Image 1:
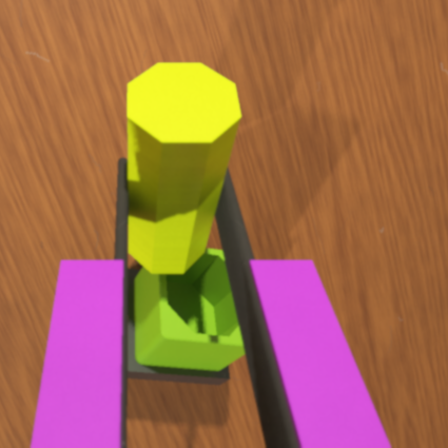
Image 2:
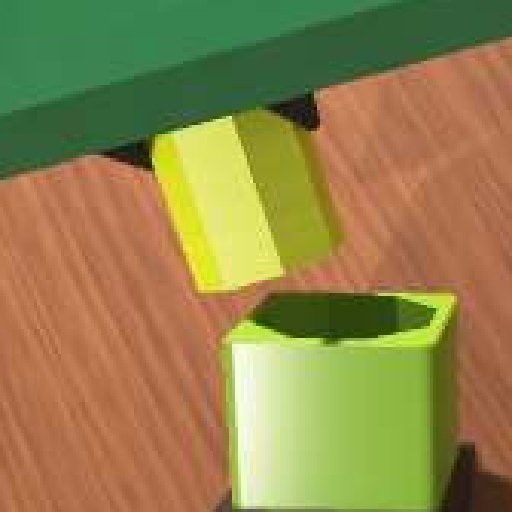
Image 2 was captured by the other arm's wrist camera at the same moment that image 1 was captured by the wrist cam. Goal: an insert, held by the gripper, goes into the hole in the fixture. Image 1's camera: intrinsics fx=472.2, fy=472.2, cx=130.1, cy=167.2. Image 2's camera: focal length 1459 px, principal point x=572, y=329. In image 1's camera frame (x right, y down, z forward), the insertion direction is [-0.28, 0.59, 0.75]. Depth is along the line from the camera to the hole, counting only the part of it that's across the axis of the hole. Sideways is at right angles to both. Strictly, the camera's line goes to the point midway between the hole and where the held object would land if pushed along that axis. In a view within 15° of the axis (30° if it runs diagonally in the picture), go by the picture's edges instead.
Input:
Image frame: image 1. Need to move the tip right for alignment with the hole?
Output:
Yes

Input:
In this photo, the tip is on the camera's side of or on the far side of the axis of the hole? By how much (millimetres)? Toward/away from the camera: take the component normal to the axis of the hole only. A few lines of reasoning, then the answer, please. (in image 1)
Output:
Image 1: tip at x=165, y=238, hole at x=207, y=291
Image 2: tip at x=273, y=264, hole at x=346, y=315
Let g be the gap along the axis, d the offset away from image 1's camera, and s the offset to the right in image 1
s ≈ -21.4 mm
In image 1 it looks 2.2 mm out along the axis: 0.56 g + 0.82 d + 0.1 s = 2.2
In image 2 it looks 9.2 mm out along the axis: 0.97 g + 0.16 d - 0.19 s = 9.2
Solving: g = 5.0 mm, d = 1.9 mm
So: Far side, 1.9 mm

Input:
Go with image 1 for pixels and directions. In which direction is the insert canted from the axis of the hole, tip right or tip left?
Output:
Right

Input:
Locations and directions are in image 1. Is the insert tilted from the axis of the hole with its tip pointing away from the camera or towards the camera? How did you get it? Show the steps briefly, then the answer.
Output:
Tip at x=165, y=238
50 mm back along its center line: x=177, y=142
If it were straight, that would be at x=231, y=144
The difference has a component of 25.8 px towards the camera
At about 2.72 px/mm, that's 25.8 / 2.72 = 9.5 mm
Its rear end leans asin(9.5 / 50) = 11° that way, so its tip points away from the camera
So: Away

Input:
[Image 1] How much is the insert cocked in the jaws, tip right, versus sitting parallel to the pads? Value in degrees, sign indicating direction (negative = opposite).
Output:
0
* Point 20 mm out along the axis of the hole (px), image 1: x=233, y=265
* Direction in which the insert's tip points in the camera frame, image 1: [0.00, 0.60, 0.80]
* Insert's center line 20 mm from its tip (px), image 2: x=235, y=155
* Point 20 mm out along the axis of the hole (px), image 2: x=343, y=196
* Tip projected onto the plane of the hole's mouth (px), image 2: x=274, y=292
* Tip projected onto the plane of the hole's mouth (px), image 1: x=160, y=245
